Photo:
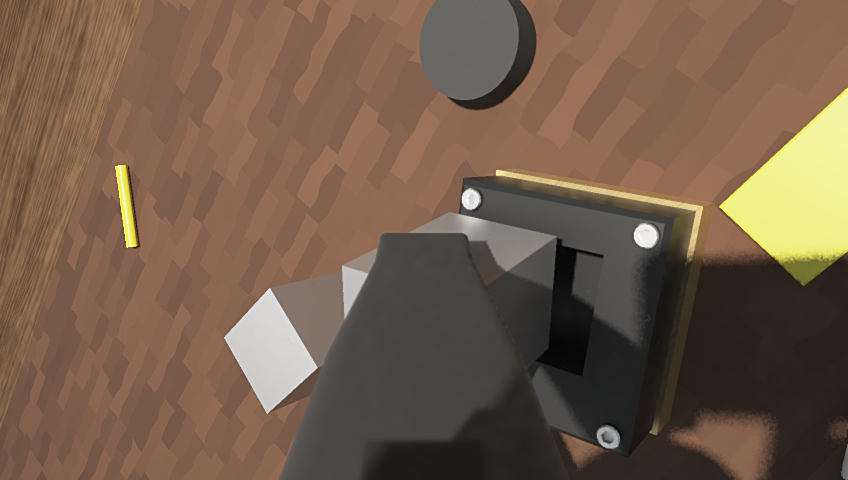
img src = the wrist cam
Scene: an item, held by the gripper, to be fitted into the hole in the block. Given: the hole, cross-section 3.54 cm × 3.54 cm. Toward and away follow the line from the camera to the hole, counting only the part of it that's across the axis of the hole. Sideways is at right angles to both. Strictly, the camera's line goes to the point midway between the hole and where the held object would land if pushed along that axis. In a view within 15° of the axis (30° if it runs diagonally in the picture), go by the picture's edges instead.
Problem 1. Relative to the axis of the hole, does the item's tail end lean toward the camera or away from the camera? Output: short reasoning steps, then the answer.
If it were straight, the item would be seen about 29° from end-on
It's seen about 37° from end-on
Its tail end leans 37 - 29 = 8° away from the camera, so its leading end points toward the camera
So: away
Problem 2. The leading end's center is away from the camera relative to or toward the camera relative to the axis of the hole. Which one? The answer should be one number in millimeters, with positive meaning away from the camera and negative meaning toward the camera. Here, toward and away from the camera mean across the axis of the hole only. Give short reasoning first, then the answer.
Leading end at [498, 279], hole at [534, 300]
Gap along the axis ≈ 3.8 mm
Pushed straight in, it lands at [504, 277]
Its miss has a component of 19.6 px away from the camera
Scale that way ≈ 3.04 px/mm
Offset = 19.6 / 3.04 = 6.4 mm
So: 6.4
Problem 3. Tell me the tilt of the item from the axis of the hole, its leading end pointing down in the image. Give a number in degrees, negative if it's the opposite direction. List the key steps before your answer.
Leading end at [498, 279]
10 mm back along its center line: [480, 291]
If it were straight, that would be at [481, 284]
The difference has a component of 5.9 px down in the image
At about 3.59 px/mm, that's 5.9 / 3.59 = 1.6 mm
Its tail end leans asin(1.6 / 10) = 9° that way, so its leading end points up in the image
So: -9
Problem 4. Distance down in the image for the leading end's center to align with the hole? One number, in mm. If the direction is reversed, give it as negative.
9.6
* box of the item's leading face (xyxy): [447, 211, 556, 347]
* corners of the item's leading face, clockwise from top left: [449, 211], [556, 236], [548, 347], [447, 315]
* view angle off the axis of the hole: 27°
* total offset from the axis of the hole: 11.6 mm
